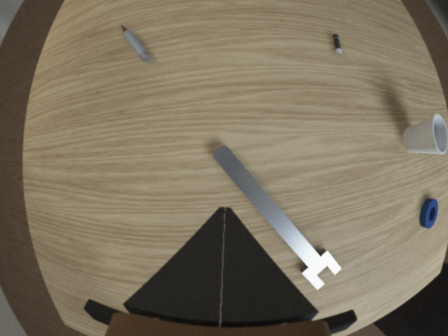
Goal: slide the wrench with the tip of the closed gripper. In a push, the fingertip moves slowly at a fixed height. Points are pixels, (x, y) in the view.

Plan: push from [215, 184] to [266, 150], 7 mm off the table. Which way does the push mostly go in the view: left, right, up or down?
right

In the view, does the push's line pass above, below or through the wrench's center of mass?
Above it

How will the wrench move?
It slides, and turns clockwise by about 20° (seen from above).
